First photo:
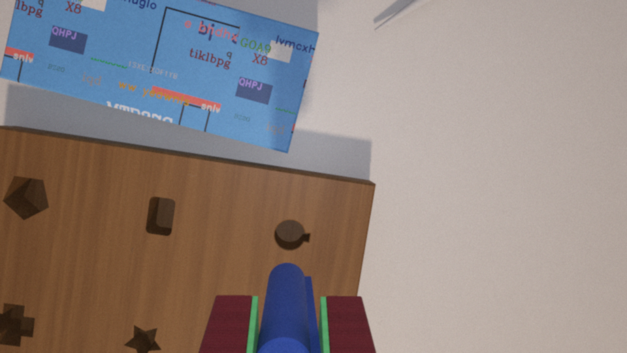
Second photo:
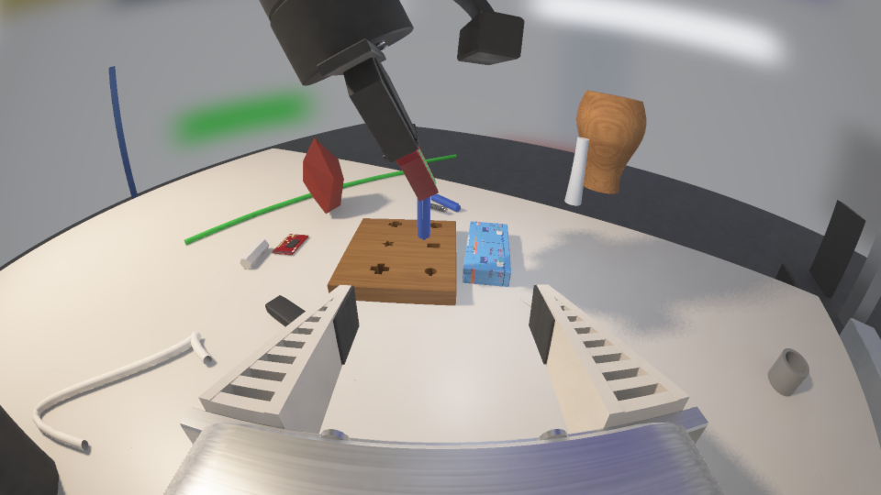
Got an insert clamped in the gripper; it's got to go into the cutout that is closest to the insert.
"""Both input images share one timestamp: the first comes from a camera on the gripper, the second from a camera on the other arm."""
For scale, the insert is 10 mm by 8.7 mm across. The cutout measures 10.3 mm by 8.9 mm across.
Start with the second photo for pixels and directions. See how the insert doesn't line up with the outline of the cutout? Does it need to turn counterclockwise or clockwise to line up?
clockwise

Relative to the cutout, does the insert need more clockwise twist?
Yes.

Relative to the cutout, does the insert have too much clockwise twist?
No.

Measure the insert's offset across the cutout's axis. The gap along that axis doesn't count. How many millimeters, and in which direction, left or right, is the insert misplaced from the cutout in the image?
5.0 mm, left
